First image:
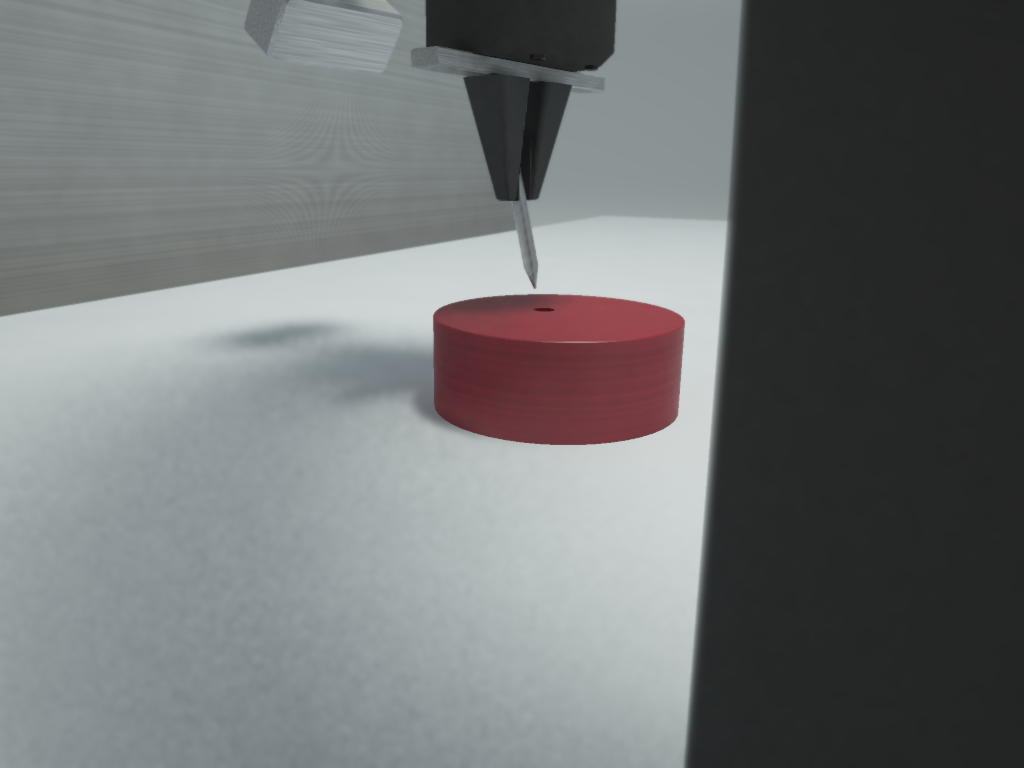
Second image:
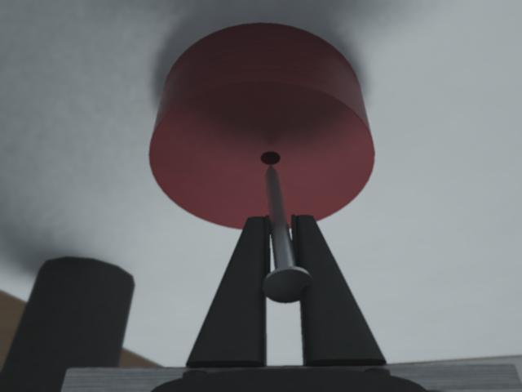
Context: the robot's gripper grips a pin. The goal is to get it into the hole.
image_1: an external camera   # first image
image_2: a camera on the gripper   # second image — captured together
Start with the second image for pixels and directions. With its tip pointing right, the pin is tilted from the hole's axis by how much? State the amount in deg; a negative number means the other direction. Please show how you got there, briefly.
Tip at (270, 165)
50 mm back along its center line: (283, 257)
If it were straight, that would be at (271, 289)
The difference has a component of 11.8 px right
At about 3.46 px/mm, that's 11.8 / 3.46 = 3.4 mm
Its back end leans asin(3.4 / 50) = 4° that way, so its tip points left
Final answer: -4
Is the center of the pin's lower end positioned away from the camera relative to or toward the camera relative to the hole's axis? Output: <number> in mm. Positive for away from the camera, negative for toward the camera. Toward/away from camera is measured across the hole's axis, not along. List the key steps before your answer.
The second image: tip at (270, 165), hole at (270, 158)
The first image: tip at (535, 288), hole at (544, 309)
Let g be the gap along the axis, d the offset away from the second image's camera, and s the offset to the right in the second image
s ≈ -0.1 mm
In the second image it looks 2.6 mm out along the axis: 0.74 g + 0.68 d = 2.6
In the first image it looks 8.0 mm out along the axis: 0.98 g - 0.11 d + 0.14 s = 8.0
Solving: g = 7.7 mm, d = -4.5 mm
Final answer: -4.5
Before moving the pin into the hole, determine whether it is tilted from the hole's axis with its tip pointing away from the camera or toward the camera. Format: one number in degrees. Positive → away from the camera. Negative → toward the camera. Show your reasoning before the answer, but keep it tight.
If it were straight, the pin would be seen about 48° from end-on
It's seen about 31° from end-on
Its back end leans 48 - 31 = 17° toward the camera, so its tip points away from the camera
Final answer: 17
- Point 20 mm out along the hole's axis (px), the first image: (545, 257)
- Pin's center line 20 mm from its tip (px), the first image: (525, 237)
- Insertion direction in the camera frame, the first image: [-0.02, 0.96, 0.27]
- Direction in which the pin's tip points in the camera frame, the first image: [0.18, 0.98, 0.02]
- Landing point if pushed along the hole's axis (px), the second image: (270, 150)
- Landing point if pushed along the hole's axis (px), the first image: (534, 308)
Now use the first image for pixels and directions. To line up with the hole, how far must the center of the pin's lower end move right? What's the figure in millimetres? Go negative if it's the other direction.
3.6
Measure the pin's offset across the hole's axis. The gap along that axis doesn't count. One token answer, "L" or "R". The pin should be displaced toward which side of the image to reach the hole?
R
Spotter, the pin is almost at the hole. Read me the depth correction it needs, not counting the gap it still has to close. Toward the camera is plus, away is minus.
+2.6 mm
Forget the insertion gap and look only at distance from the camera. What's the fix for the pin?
Move it toward the camera.
